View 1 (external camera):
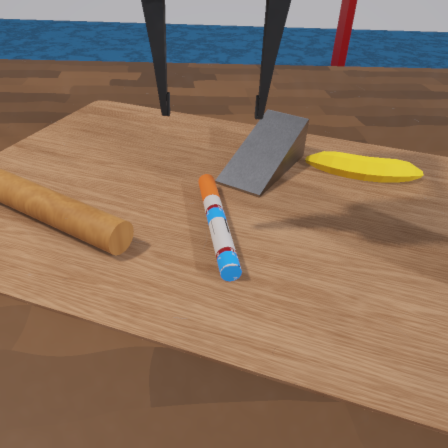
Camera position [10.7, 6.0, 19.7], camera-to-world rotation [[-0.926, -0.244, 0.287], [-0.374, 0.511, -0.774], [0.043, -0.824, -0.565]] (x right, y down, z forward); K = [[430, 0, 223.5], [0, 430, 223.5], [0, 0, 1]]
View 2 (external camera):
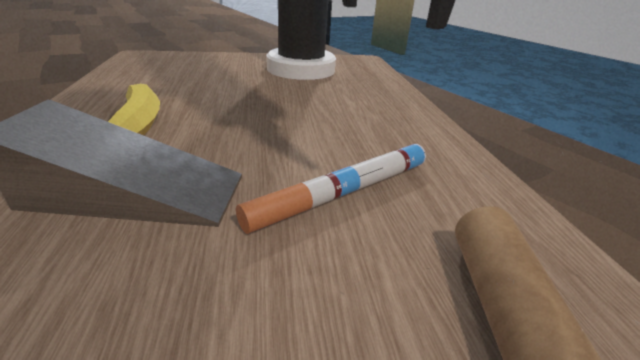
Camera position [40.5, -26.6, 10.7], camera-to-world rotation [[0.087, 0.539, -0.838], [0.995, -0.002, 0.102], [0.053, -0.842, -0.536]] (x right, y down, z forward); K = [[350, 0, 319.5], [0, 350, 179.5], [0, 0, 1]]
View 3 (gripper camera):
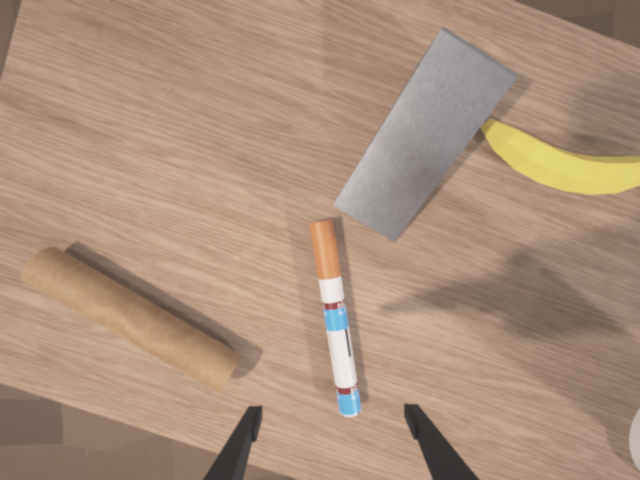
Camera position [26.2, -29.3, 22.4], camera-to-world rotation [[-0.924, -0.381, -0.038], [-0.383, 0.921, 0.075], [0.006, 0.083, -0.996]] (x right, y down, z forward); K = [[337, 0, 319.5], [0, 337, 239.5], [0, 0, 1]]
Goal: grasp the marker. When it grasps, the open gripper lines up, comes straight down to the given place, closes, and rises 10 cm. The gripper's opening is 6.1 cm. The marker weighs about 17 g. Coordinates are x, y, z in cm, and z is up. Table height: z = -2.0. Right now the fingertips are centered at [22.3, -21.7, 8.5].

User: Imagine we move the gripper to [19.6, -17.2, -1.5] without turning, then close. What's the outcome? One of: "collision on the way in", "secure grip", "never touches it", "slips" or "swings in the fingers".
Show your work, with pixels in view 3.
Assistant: Open fingertips: [296, 398] and [379, 397]
Their height above the table: 0.5 cm
Way in: clear.
The fingers overlap it by 1.1 cm from their tips.
Width at the pads: 1.5 cm
Once gripped, the pads press on it head-on.
Weight: about 17 g
Center of mass: [335, 317], 6.2 cm horizontally from the middle of where it's gripped
The pads can hold that.
Answer: secure grip
